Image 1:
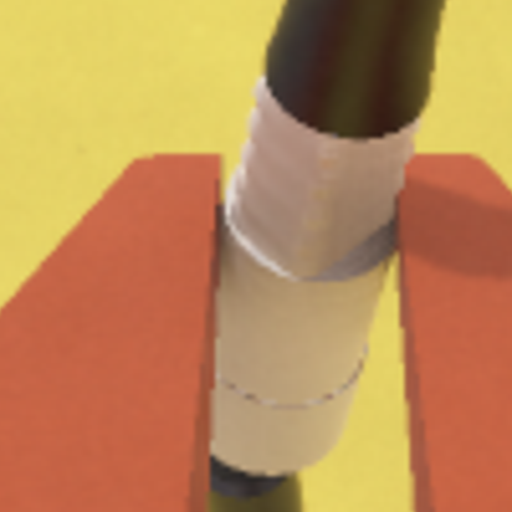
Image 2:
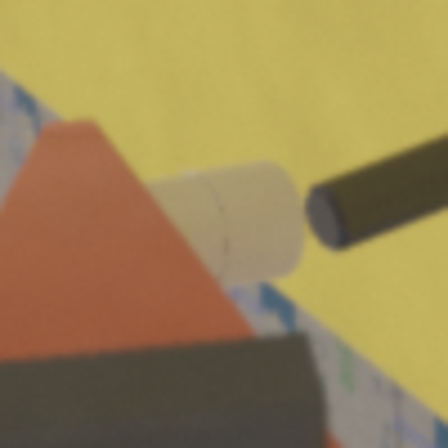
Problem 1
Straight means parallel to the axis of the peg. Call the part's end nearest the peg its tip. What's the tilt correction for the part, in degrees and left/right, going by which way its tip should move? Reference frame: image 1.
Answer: 12.2° right

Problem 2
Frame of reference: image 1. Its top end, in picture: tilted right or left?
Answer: right

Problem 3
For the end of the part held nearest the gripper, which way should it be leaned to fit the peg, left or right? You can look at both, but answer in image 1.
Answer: left

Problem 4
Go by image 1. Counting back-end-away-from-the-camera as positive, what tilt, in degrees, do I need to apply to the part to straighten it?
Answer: 2.9 degrees

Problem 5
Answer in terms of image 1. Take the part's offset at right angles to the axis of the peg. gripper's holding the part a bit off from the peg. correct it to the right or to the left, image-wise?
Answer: to the left

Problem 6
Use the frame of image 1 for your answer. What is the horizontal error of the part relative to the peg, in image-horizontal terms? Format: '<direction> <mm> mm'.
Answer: right 2.1 mm
